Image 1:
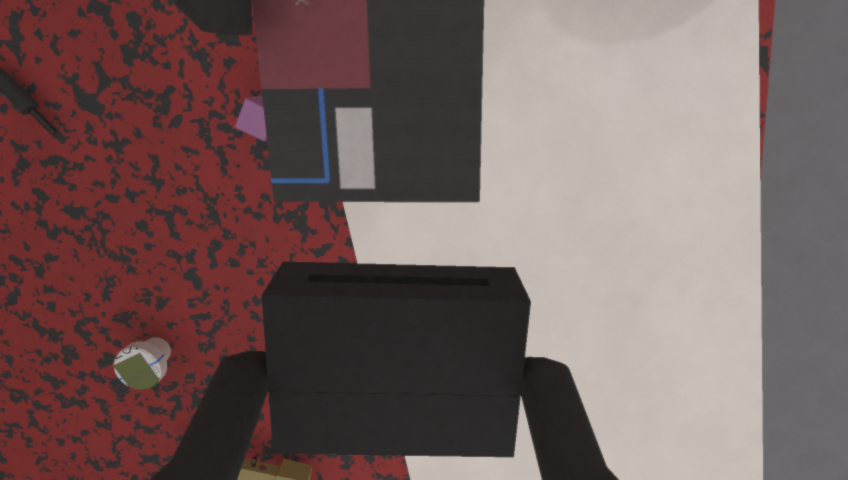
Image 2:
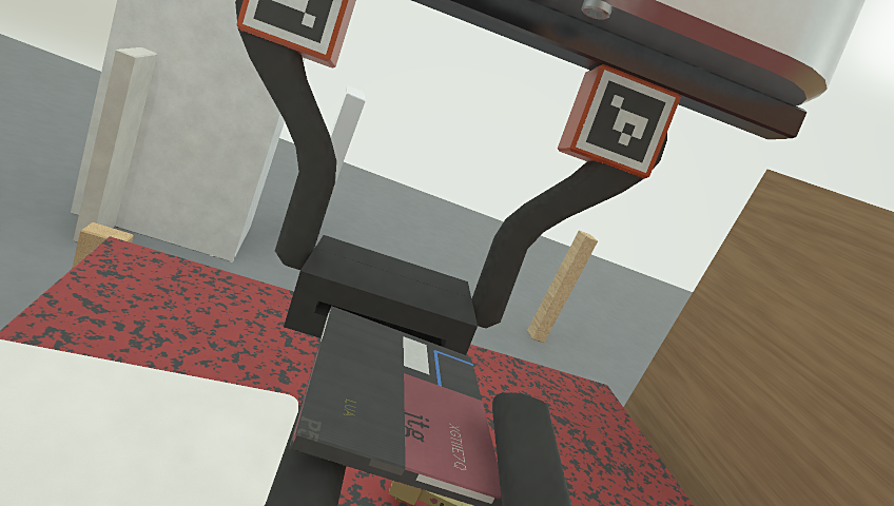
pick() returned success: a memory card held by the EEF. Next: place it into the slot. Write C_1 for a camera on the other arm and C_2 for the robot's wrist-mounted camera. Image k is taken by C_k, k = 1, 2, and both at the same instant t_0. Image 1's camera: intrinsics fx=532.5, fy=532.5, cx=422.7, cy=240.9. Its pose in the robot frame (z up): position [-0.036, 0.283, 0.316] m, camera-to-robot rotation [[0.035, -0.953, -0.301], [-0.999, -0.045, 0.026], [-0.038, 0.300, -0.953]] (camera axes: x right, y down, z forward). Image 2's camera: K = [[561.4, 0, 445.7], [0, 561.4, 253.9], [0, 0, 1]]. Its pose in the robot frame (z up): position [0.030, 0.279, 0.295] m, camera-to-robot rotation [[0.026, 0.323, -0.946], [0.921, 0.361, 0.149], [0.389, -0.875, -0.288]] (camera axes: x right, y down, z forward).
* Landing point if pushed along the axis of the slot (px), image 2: (403, 307)
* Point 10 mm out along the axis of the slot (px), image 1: (399, 207)
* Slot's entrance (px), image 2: (381, 326)

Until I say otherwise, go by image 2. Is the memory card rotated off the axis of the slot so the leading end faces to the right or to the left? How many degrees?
3° left
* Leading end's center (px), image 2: (400, 337)
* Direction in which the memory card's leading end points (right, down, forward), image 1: [0.01, 0.95, 0.32]
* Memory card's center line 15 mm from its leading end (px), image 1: (371, 65)
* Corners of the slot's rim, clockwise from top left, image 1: (308, 274), (488, 278), (490, 286), (304, 281)

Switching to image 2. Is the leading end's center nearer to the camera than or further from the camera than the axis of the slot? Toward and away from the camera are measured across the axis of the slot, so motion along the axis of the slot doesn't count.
Nearer

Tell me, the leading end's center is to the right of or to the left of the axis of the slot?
Right

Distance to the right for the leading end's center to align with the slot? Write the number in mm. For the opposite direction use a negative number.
-3.5
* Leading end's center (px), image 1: (376, 200)
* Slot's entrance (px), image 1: (398, 280)
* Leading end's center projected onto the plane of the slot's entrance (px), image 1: (376, 295)

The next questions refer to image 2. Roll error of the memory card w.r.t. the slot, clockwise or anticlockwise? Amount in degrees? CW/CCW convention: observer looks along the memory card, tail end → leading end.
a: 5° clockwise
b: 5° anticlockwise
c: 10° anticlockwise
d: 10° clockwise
a

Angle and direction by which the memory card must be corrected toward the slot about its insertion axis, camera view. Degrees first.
5° counterclockwise
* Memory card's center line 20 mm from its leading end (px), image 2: (401, 409)
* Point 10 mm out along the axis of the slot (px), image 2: (376, 352)

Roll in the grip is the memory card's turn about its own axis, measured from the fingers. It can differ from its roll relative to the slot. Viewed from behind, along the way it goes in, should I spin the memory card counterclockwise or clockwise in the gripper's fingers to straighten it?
counterclockwise

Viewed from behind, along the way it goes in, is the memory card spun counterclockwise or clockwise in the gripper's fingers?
clockwise
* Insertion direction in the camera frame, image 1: [-0.03, 0.94, 0.33]
